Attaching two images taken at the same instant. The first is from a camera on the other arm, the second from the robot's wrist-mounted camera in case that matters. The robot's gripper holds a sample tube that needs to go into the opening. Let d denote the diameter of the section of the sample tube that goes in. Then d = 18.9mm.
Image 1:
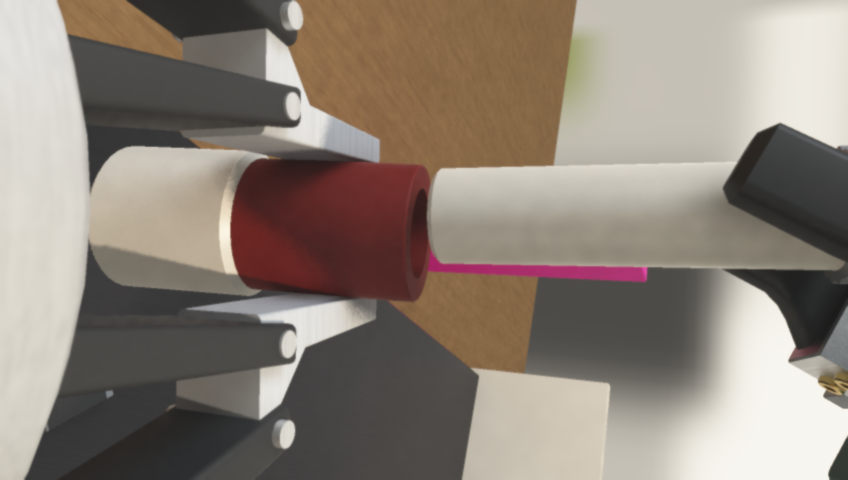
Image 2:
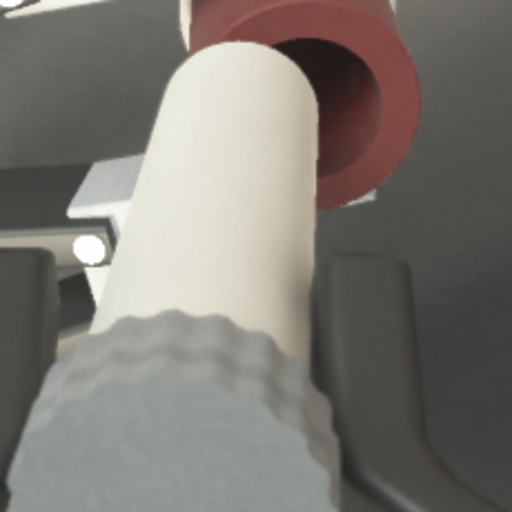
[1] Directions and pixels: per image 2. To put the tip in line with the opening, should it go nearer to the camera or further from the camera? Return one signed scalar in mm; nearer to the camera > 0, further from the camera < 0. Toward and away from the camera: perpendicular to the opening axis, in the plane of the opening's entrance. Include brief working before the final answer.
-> Image 2: tip at (240, 112), opening at (305, 110)
Image 1: tip at (438, 216), opening at (420, 233)
Let g be the gap along the axis, d the offset away from image 2's camera, and s the offset to the right in image 2
s ≈ -8.0 mm
In image 2 it looks -1.1 mm out along the axis: 0.4 g + 0.92 d + 0.05 s = -1.1
In image 1 it looks 3.4 mm out along the axis: 0.98 g - 0.02 d + 0.19 s = 3.4
Solving: g = 5.0 mm, d = -2.9 mm
Answer: -2.9

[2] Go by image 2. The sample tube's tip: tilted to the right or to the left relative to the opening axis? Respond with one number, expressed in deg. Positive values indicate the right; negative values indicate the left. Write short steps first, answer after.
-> Tip at (240, 112)
50 mm back along its center line: (206, 314)
If it were straight, that would be at (256, 330)
The difference has a component of 47.2 px to the left
At about 11.12 px/mm, that's 47.2 / 11.12 = 4.2 mm
Its rear end leans asin(4.2 / 50) = 5° that way, so its tip points to the right
Answer: 5

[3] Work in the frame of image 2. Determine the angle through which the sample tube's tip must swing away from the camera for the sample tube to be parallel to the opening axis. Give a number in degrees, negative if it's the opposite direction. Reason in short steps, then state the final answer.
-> Tip at (240, 112)
50 mm back along its center line: (206, 314)
If it were straight, that would be at (256, 330)
The difference has a component of 21.1 px nearer to the camera
At about 9.61 px/mm, that's 21.1 / 9.61 = 2.2 mm
Its rear end leans asin(2.2 / 50) = 3° that way, so its tip points further from the camera
Answer: -3

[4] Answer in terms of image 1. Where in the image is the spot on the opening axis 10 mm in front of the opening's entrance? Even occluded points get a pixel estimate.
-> (466, 236)

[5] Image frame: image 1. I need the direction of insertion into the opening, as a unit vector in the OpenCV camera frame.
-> [-0.98, -0.06, 0.19]

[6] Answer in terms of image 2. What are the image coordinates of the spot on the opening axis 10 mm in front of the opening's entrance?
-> (311, 142)

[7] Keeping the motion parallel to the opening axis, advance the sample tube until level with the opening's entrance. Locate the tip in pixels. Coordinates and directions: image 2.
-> (239, 97)

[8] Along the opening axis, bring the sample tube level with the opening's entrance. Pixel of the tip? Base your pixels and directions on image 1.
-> (414, 214)

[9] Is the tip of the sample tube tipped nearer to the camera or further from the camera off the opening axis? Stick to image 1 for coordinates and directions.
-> further

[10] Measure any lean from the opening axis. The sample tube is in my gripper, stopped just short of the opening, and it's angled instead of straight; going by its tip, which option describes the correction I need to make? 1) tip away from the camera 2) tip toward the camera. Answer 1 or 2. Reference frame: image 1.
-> 2
